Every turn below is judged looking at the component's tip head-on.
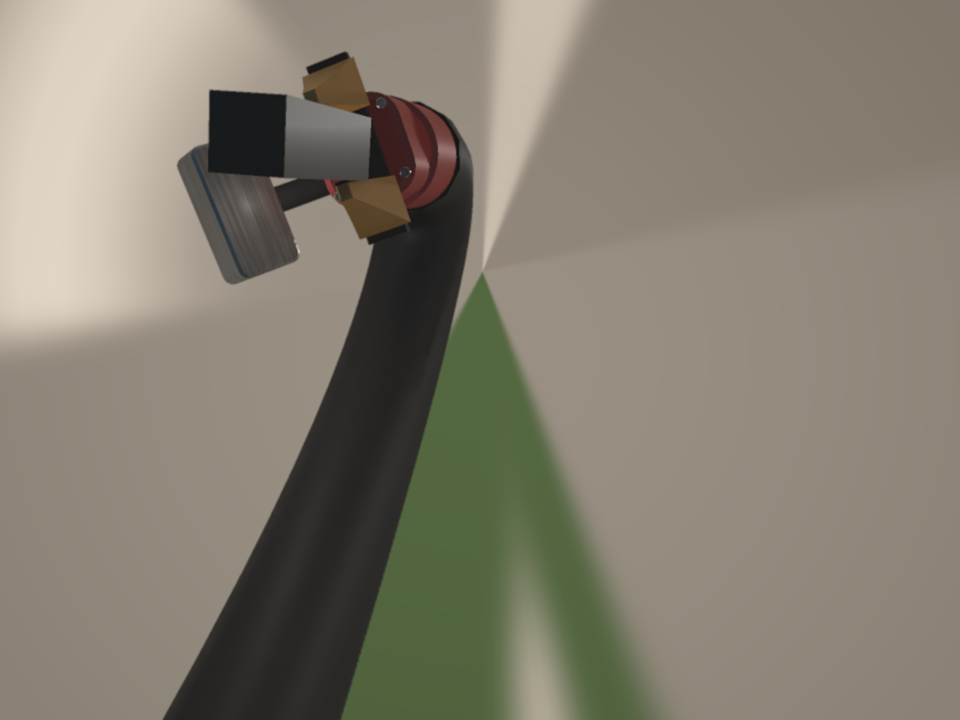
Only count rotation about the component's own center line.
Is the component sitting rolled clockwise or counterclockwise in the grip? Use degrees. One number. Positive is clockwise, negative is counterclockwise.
23
